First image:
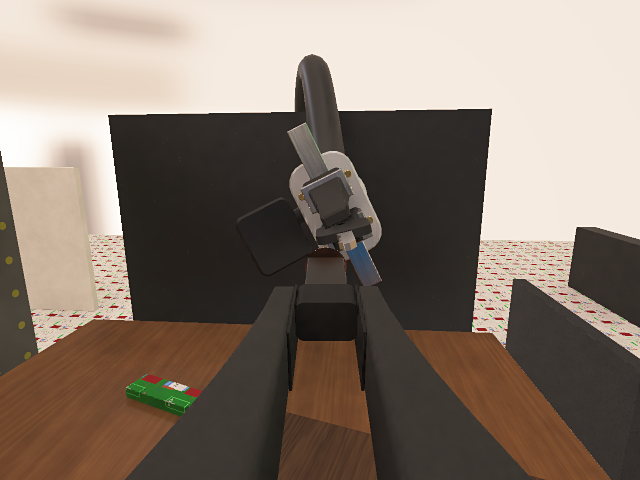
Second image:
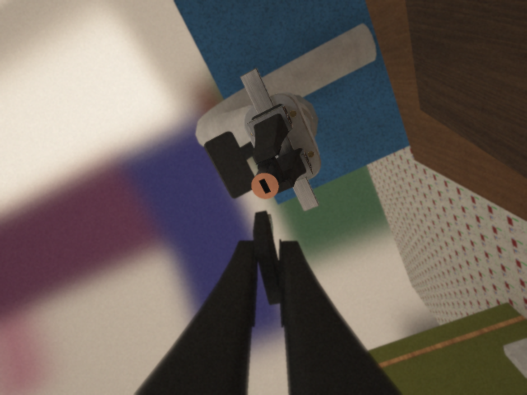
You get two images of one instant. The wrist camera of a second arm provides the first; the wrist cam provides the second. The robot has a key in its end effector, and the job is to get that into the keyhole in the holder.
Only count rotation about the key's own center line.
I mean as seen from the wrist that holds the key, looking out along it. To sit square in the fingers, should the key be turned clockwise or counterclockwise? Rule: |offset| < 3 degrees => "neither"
clockwise

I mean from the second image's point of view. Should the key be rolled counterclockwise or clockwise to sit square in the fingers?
clockwise

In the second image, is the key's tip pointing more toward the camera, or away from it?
away
